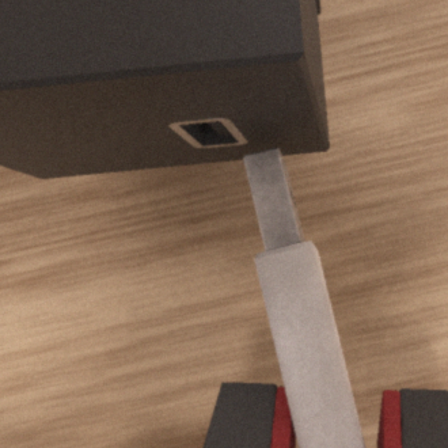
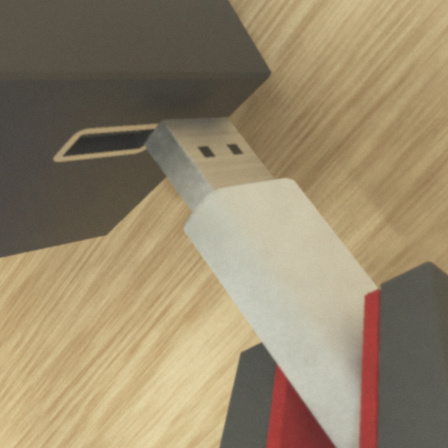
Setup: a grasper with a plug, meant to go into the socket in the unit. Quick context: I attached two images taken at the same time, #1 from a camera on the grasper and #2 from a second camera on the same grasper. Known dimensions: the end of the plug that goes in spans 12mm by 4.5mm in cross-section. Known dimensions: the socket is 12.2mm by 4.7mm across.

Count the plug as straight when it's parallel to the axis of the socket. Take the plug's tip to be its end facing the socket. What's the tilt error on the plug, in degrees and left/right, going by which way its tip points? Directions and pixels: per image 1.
8° left

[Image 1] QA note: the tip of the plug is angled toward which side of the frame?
Left

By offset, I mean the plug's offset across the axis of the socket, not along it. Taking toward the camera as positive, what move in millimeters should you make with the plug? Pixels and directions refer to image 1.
5.8 mm

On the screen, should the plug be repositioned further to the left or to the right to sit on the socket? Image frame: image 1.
It should be repositioned further to the left.

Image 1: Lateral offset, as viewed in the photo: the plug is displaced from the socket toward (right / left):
Right

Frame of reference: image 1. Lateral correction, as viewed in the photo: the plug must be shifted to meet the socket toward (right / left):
Left
